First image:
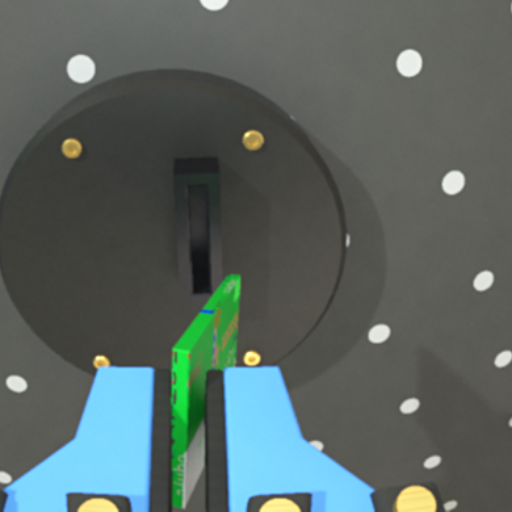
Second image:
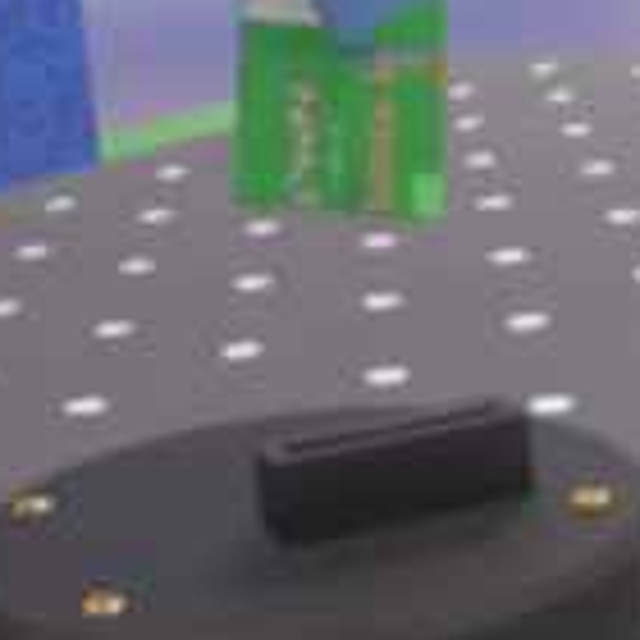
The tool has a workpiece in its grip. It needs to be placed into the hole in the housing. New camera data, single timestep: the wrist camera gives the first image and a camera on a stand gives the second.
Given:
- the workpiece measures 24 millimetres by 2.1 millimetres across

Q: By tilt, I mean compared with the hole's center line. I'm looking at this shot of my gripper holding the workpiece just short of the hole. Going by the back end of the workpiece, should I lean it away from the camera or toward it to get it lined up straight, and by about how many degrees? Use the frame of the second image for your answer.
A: Toward the camera, 19°

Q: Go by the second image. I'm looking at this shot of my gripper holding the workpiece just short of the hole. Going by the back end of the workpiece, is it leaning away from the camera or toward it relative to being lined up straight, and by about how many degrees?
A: Away from the camera, 19°

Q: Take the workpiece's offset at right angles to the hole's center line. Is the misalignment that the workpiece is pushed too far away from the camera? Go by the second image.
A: No

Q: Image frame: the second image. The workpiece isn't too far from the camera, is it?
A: No, it isn't.

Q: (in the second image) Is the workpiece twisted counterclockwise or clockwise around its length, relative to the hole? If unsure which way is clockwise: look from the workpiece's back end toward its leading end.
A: clockwise

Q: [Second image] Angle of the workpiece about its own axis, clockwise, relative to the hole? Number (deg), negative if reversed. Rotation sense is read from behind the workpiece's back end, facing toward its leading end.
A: 3

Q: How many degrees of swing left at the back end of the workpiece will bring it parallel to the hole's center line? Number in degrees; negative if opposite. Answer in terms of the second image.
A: 8

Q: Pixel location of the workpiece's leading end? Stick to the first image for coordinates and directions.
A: [231, 340]

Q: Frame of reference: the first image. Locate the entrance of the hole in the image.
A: [199, 243]

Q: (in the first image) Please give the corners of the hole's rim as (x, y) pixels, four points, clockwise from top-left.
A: [187, 187], [206, 186], [209, 294], [192, 295]

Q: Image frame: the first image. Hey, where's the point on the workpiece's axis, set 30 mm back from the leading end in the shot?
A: [182, 428]

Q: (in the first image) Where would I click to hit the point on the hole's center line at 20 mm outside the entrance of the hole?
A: [201, 293]

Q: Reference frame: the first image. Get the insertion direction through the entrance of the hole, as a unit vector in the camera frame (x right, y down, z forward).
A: [0.00, -0.38, 0.92]

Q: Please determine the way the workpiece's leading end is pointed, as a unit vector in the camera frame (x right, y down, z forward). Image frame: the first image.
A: [0.27, -0.15, 0.95]

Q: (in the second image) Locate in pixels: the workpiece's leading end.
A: [337, 212]

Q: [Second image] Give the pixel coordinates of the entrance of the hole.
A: [389, 428]

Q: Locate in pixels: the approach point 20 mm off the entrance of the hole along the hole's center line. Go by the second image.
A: [371, 262]

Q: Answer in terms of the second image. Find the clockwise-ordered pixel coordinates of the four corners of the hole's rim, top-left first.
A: [281, 445], [484, 403], [496, 411], [291, 453]

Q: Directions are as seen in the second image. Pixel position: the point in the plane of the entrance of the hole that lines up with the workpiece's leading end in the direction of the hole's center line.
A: [363, 446]

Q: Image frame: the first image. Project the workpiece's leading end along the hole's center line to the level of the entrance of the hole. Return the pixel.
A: [222, 263]

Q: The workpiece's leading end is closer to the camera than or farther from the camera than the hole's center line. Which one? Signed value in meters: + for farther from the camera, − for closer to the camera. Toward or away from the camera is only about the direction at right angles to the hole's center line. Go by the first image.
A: 0.005

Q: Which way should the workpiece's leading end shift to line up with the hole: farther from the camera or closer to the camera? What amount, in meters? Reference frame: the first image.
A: closer, 0.005 m
